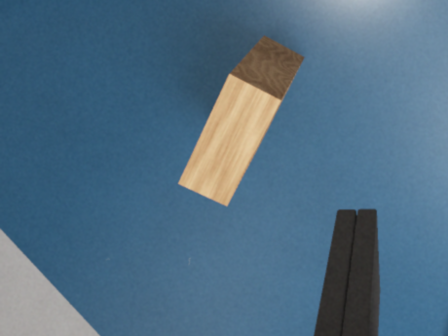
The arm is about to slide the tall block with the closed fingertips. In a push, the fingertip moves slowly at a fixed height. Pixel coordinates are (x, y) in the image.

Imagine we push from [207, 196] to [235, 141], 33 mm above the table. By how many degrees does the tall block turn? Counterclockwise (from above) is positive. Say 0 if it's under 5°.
0
